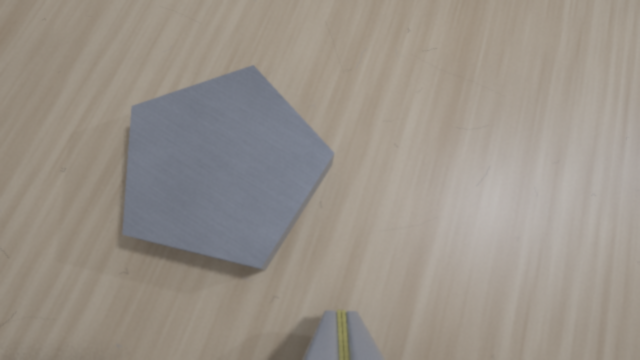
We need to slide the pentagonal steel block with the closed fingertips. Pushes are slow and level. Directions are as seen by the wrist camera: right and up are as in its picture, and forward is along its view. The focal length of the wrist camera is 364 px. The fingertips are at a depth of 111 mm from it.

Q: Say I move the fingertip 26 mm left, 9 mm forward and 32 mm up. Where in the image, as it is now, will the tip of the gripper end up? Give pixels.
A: (260, 211)

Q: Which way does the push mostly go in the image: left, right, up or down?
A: up

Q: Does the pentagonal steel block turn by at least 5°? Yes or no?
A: No
